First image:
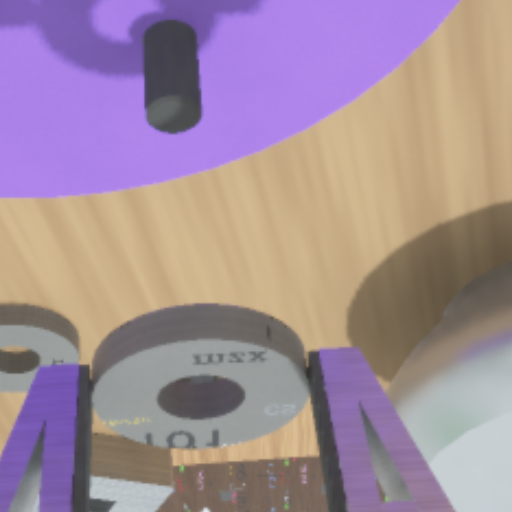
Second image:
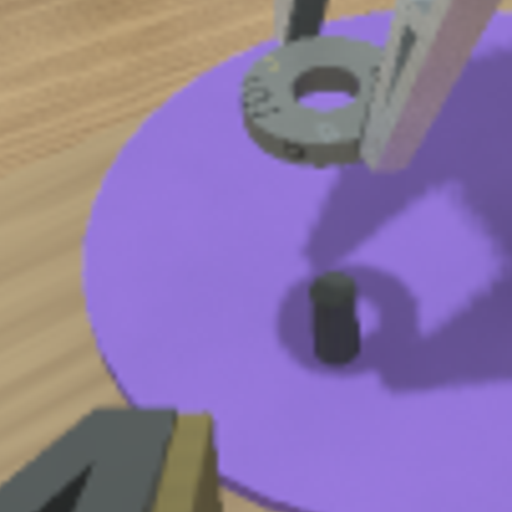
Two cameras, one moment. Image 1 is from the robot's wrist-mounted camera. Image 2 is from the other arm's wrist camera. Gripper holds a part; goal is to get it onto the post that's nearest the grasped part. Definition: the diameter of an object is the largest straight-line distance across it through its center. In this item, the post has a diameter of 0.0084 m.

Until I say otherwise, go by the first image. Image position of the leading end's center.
x=198, y=361
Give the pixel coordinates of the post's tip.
x=174, y=117
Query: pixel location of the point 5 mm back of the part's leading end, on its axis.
x=200, y=396
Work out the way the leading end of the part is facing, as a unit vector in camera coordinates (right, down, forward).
[-0.04, -0.74, 0.67]
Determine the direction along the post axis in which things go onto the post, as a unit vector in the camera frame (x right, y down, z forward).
[-0.04, -0.74, 0.67]
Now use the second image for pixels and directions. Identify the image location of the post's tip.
x=333, y=286
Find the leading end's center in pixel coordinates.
x=327, y=112
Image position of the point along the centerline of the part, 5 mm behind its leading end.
x=325, y=87
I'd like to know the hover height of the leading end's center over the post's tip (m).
0.0407
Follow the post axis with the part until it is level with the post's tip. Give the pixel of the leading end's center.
x=337, y=292
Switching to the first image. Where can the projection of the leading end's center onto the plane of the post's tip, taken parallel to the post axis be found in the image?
x=184, y=116
